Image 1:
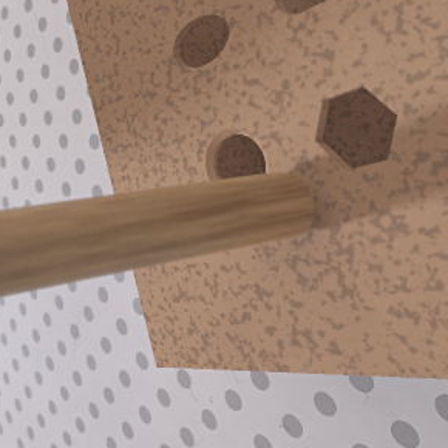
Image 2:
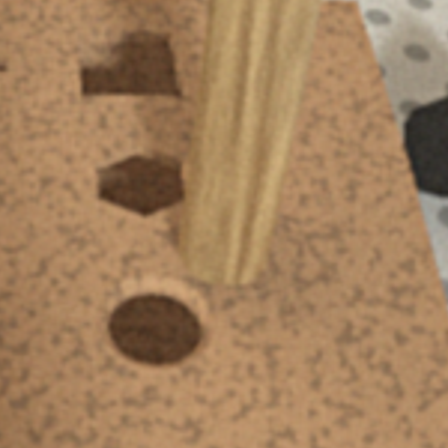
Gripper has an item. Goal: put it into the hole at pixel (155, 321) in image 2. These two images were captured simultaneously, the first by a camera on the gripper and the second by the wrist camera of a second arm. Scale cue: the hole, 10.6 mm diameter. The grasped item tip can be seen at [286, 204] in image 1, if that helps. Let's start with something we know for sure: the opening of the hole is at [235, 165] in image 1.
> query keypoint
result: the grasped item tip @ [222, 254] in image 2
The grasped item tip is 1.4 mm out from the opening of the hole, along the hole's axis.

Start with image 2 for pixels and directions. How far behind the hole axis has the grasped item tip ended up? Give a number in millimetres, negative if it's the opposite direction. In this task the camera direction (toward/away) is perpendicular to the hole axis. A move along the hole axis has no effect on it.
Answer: 9.9
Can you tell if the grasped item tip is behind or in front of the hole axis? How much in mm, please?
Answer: Behind, 9.9 mm
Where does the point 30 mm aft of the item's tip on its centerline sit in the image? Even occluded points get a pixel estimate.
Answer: [256, 50]
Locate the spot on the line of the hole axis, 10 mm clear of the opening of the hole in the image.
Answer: [163, 262]
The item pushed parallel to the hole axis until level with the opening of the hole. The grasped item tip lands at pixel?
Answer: [221, 262]
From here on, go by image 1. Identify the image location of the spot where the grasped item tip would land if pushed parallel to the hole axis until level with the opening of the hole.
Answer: [292, 202]
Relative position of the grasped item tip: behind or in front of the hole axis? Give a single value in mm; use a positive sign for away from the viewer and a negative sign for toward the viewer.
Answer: -9.1
